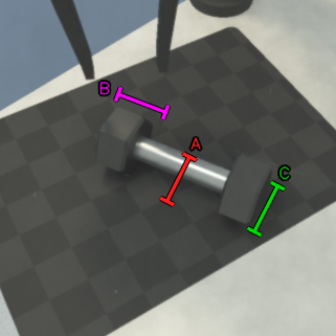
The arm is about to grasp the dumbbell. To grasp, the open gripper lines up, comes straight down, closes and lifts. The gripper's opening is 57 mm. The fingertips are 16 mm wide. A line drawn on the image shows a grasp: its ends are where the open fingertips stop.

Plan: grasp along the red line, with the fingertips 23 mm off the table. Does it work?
Yes.
